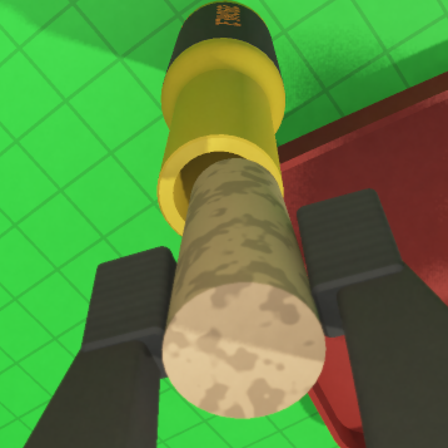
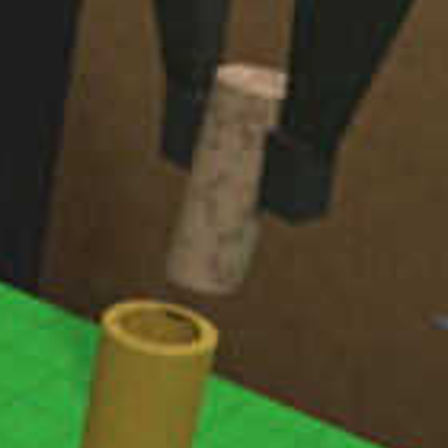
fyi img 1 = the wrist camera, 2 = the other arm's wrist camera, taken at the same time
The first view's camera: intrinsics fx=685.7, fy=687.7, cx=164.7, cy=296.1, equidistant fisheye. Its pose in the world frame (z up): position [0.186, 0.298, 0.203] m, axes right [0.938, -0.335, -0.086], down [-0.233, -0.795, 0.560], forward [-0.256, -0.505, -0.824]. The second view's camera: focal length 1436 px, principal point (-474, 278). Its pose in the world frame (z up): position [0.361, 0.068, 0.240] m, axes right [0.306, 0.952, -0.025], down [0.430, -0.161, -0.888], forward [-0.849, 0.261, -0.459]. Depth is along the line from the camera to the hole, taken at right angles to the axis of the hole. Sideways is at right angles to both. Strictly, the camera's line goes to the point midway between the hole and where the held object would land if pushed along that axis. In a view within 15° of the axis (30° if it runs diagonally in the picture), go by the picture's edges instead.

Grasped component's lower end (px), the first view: (236, 201)
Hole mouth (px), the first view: (219, 194)
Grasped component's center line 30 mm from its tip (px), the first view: (242, 309)
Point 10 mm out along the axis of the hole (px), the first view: (218, 224)
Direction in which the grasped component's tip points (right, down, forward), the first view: [0.07, -0.49, 0.87]
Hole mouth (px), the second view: (159, 326)
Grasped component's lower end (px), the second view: (201, 276)
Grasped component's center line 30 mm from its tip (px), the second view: (249, 125)
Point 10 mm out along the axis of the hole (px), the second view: (168, 279)
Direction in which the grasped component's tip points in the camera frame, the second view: [-0.06, 0.88, 0.47]
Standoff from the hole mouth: 11.9 mm
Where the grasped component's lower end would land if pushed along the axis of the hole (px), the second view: (189, 332)
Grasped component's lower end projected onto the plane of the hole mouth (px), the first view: (235, 168)
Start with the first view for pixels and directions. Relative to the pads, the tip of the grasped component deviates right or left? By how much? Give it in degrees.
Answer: Left, 2 degrees
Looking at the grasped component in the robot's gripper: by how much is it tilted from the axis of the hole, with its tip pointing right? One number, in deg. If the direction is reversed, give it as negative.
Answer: -1
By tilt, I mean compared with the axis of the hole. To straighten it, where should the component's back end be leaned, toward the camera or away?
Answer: It should be leaned away from the camera.
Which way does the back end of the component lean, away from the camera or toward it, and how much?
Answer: Toward the camera, 5 degrees.
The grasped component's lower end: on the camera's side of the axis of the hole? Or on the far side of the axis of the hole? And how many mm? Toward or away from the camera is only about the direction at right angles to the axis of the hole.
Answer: Camera's side, 4.7 mm
